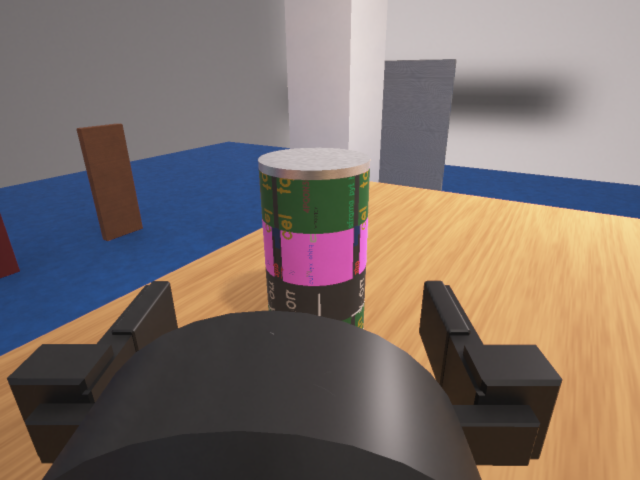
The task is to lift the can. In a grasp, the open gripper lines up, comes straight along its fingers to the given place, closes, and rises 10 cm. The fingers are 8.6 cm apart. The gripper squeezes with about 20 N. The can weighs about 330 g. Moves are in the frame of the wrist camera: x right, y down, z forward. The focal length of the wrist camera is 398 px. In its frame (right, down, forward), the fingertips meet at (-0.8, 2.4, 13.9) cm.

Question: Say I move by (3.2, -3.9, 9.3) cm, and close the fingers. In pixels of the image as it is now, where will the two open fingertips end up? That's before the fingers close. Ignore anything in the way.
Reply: (286, 213) and (434, 212)

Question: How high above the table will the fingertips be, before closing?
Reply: 9.3 cm

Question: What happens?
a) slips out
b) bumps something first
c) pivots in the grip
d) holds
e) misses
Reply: b

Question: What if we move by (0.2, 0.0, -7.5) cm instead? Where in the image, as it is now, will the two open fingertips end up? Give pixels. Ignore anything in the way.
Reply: (21, 385) and (553, 386)

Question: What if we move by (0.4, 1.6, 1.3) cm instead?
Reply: (199, 343) and (423, 343)

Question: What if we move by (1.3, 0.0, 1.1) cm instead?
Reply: (219, 302) and (448, 302)
